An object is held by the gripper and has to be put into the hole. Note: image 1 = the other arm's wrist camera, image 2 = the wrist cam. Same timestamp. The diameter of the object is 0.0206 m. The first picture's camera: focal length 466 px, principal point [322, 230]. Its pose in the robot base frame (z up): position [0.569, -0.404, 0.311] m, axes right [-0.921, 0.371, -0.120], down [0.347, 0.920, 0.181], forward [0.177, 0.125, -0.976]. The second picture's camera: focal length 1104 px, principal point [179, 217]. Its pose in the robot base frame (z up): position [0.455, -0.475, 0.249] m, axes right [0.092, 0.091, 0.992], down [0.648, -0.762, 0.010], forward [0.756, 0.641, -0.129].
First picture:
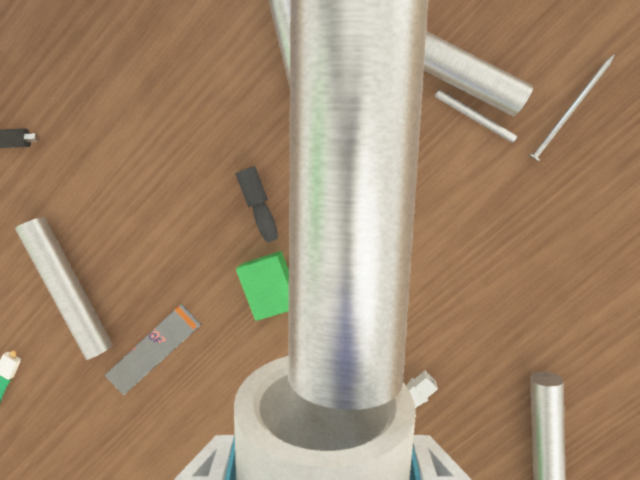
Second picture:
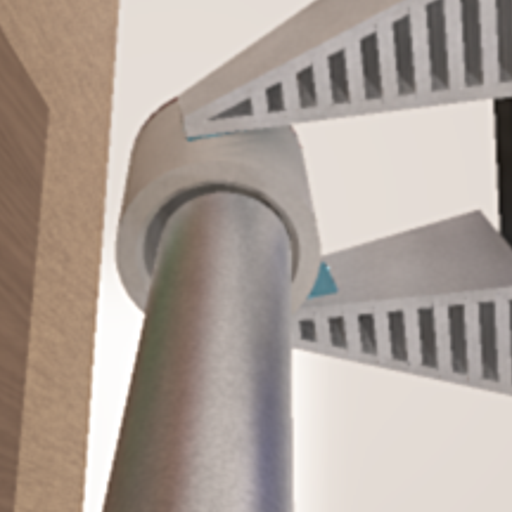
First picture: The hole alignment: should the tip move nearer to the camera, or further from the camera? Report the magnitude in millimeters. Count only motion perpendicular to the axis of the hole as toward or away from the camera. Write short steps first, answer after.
The first picture: tip at [345, 375], hole at [324, 398]
The second picture: tip at [224, 252], hole at [217, 255]
Let g be the gap along the axis, d the offset away from the first picture's camera, and s the offset to the right in the first picture
s ≈ 3.6 mm
In the first picture it looks 4.0 mm out along the axis: 0.81 g + 0.59 d - 0.01 s = 4.0
In the second picture it looks 1.1 mm across the axis (right is positive): -1.0 d - 0.1 s = 1.1
Solving: g = 6.0 mm, d = -1.5 mm
Answer: Further, 1.5 mm

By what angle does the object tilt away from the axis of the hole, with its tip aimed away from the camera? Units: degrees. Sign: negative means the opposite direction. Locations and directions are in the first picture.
-3

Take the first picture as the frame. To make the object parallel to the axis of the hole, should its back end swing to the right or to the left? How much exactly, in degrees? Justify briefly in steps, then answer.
Tip at [345, 375]
50 mm back along its center line: [355, 86]
If it were straight, that would be at [357, 85]
The difference has a component of 1.9 px to the left
At about 6.53 px/mm, that's 1.9 / 6.53 = 0.3 mm
Its back end leans asin(0.3 / 50) = 0° that way
Answer: 0°
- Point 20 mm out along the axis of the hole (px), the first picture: [327, 300]
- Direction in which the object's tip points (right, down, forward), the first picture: [-0.02, 0.98, 0.22]
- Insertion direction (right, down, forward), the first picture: [-0.02, 0.96, 0.28]
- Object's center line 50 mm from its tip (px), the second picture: [204, 454]
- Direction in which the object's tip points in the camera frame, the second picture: [0.08, -0.44, 0.89]
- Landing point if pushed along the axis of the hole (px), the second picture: [224, 234]
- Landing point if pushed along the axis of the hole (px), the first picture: [343, 405]
